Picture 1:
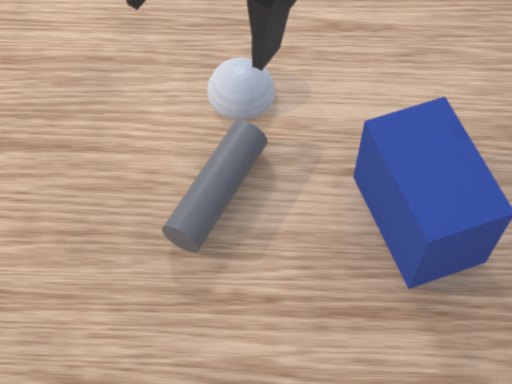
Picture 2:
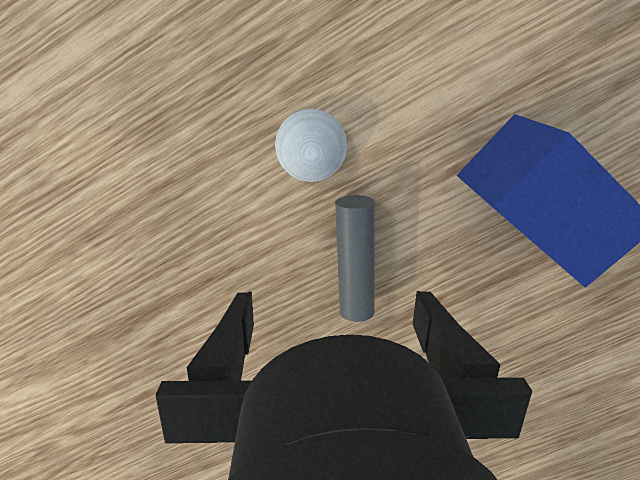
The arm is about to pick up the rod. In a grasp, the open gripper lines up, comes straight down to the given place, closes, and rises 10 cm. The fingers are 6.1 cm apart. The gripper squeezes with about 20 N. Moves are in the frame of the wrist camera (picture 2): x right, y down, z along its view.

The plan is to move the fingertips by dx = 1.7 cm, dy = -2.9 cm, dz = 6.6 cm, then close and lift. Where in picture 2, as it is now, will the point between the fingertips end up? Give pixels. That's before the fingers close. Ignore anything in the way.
(361, 234)

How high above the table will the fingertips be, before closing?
2.6 cm

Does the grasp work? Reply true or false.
false
